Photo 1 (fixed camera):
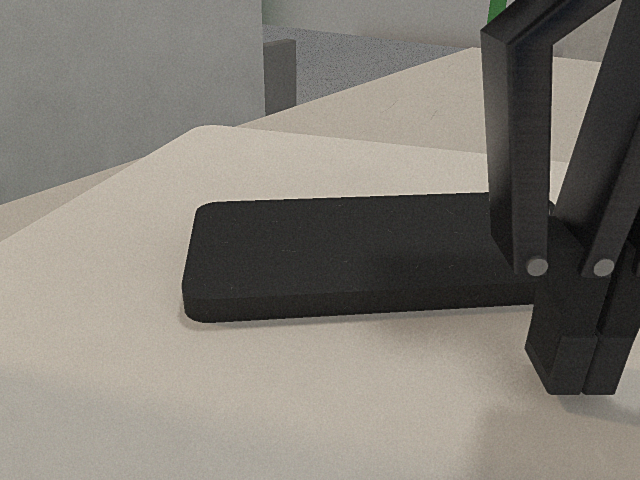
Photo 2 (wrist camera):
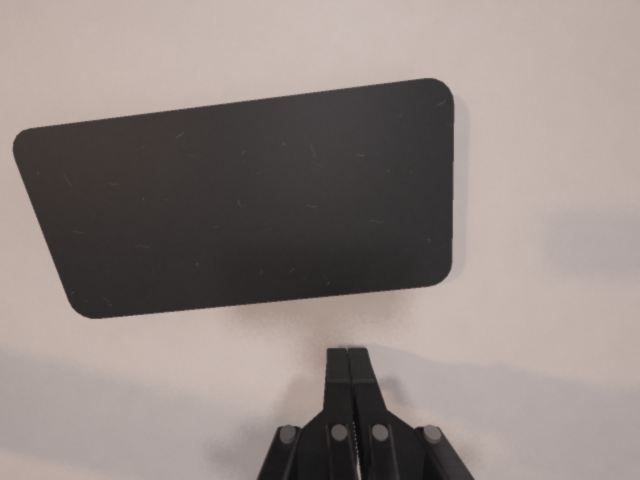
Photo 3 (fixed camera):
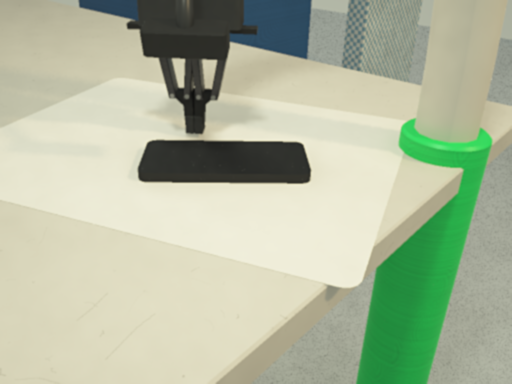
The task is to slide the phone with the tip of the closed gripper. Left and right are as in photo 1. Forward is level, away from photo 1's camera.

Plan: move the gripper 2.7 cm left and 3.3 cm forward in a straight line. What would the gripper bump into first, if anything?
The phone
